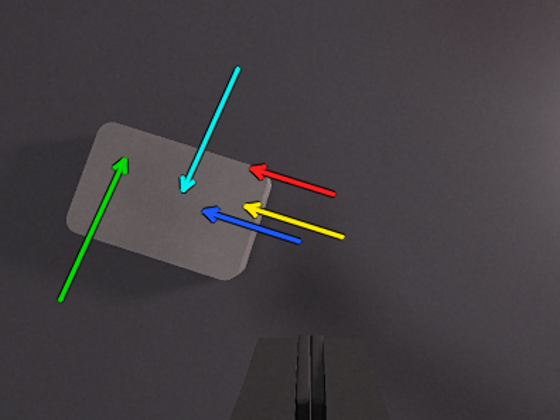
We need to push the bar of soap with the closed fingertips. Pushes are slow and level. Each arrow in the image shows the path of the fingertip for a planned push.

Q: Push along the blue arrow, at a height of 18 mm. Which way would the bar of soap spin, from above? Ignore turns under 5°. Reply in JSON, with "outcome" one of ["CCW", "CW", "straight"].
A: {"outcome": "straight"}
